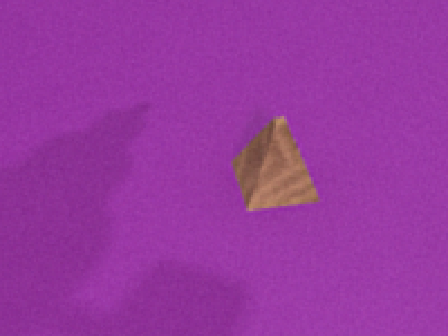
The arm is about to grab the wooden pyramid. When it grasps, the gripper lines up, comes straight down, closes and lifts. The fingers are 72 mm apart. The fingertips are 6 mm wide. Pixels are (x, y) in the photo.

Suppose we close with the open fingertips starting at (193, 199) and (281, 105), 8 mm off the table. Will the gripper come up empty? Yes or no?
Yes
